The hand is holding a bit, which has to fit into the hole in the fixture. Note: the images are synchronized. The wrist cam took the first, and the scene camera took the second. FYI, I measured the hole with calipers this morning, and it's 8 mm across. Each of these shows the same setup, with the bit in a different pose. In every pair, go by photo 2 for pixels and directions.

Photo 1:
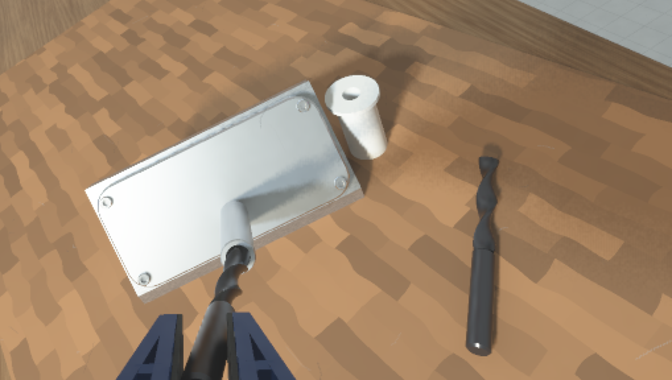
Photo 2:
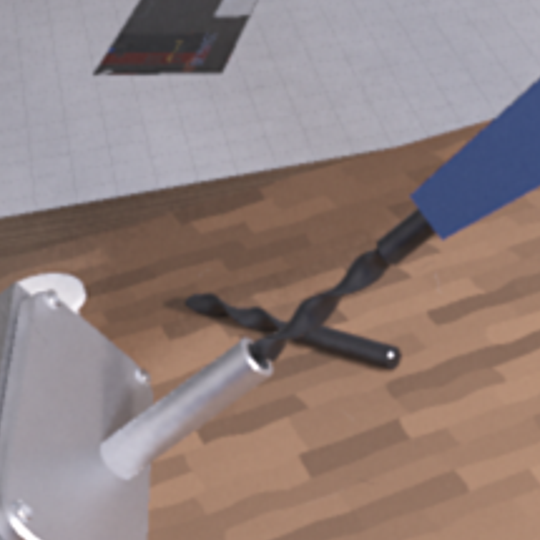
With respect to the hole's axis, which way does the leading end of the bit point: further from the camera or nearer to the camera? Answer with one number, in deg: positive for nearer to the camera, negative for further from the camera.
-7.6
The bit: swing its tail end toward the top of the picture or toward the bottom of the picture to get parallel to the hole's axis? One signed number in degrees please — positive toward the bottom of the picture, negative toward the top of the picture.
2.1
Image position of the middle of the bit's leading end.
(263, 351)
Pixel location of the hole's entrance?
(257, 356)

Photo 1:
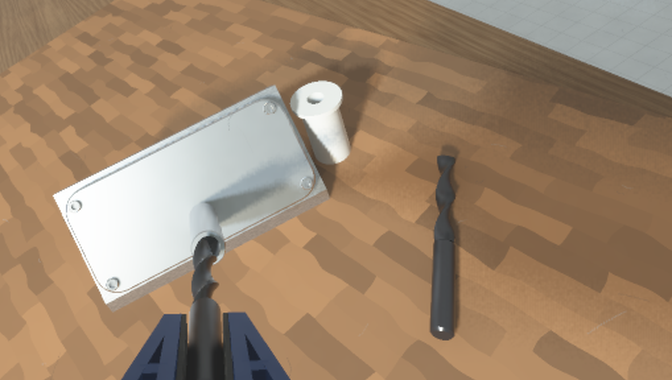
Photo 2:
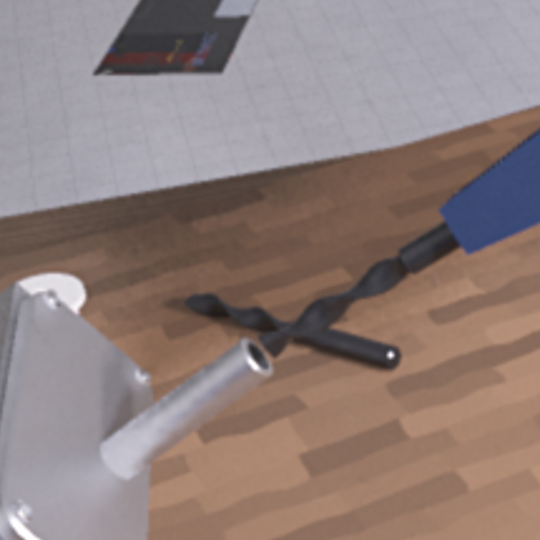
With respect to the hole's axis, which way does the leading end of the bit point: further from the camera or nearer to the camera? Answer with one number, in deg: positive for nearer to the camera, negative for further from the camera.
-2.0
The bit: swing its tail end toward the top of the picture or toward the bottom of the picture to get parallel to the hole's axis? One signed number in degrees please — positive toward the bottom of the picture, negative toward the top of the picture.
-4.7
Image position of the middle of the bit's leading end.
(266, 347)
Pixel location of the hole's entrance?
(257, 356)

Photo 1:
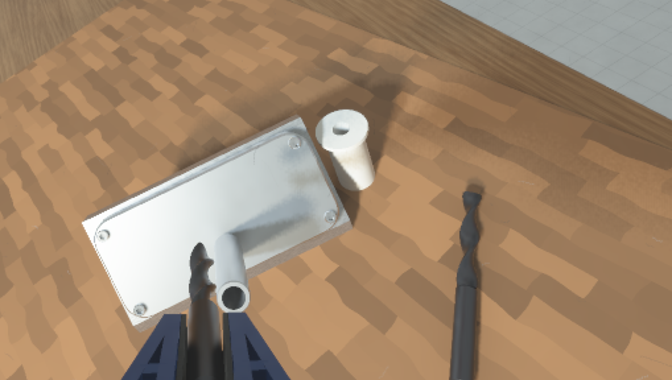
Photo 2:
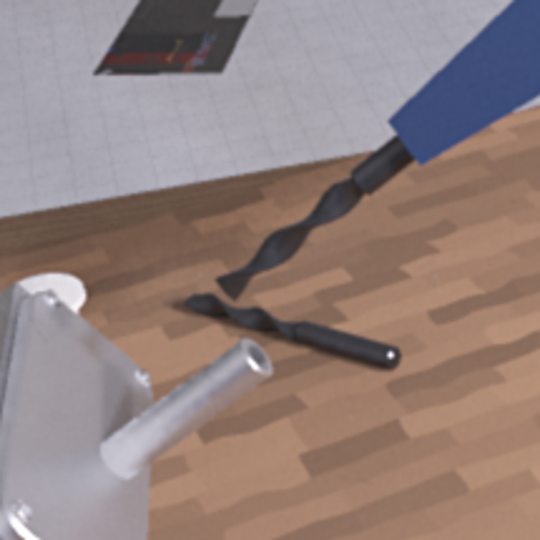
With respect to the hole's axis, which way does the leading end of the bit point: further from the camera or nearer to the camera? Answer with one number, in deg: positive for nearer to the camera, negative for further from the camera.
0.9
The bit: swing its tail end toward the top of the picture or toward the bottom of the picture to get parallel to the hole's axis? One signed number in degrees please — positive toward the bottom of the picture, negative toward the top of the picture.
1.1
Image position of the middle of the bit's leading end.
(225, 289)
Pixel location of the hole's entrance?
(257, 356)
